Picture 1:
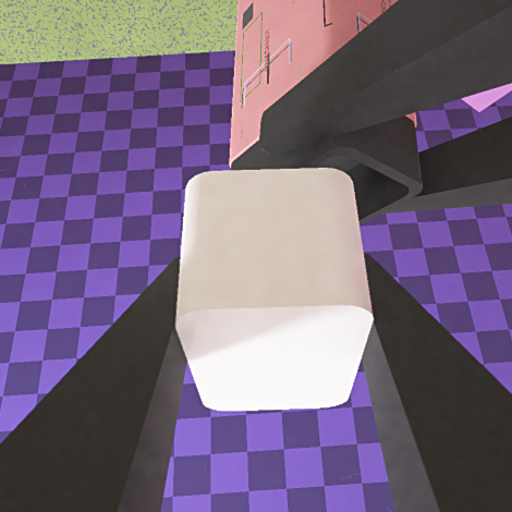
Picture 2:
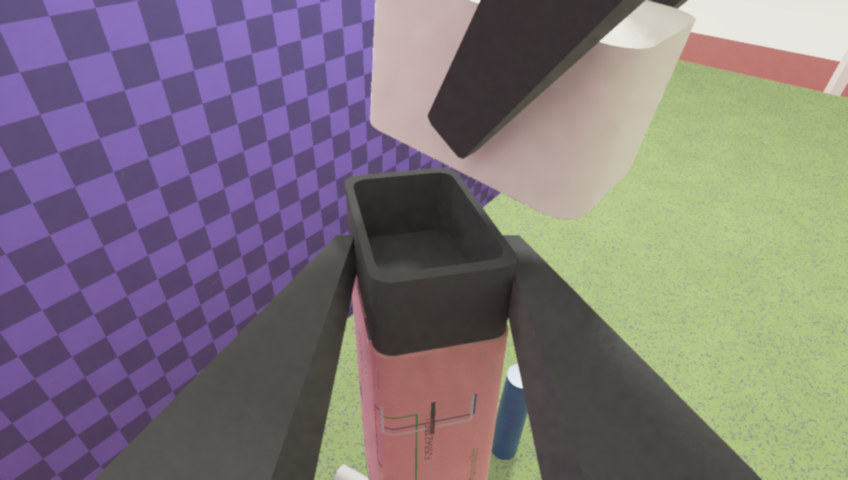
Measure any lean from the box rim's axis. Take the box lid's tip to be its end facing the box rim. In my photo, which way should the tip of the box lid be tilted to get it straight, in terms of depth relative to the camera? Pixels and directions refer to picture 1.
Toward the camera

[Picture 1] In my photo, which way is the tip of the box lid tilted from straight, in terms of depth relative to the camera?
Away from the camera

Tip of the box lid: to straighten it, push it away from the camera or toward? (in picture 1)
Toward

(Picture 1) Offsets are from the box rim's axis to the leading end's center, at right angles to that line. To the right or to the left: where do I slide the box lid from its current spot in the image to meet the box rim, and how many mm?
To the right, 13 mm

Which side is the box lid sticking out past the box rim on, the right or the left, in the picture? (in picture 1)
left

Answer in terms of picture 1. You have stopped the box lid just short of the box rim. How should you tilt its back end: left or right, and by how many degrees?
Left, 3°

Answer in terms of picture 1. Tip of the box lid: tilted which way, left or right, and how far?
3° to the left

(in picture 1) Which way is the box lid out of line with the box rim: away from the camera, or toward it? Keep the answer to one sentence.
It is out of line toward the camera.

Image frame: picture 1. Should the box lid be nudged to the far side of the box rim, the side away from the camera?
Yes

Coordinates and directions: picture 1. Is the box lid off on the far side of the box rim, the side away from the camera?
No

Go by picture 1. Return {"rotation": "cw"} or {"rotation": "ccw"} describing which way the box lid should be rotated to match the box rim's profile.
{"rotation": "cw"}

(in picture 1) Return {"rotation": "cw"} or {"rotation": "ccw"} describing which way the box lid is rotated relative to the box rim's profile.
{"rotation": "ccw"}
